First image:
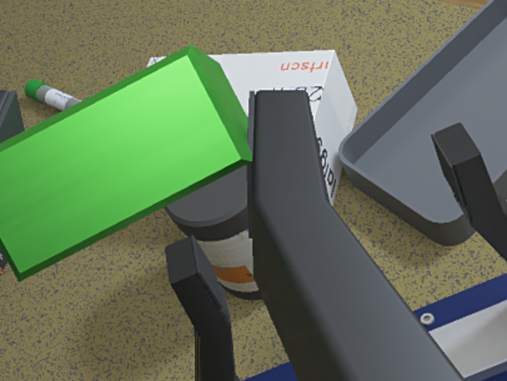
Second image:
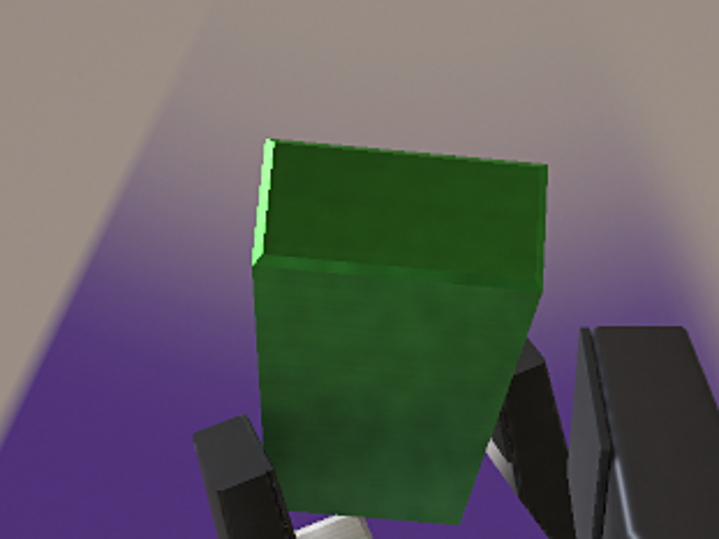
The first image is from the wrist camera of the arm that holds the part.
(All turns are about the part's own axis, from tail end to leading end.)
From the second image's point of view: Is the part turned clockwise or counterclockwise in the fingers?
Clockwise
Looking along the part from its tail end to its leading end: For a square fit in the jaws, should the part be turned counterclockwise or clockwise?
Clockwise
